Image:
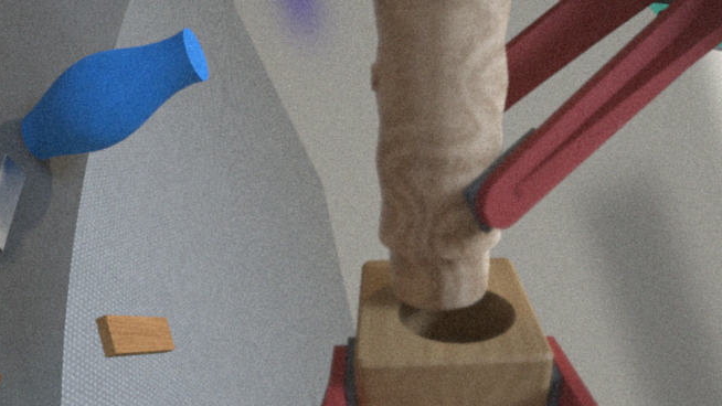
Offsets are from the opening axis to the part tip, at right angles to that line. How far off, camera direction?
10.2 mm too far from the camera.
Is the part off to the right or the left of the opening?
It's off to the left.
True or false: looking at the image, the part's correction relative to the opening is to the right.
True
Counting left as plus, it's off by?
3.9 mm
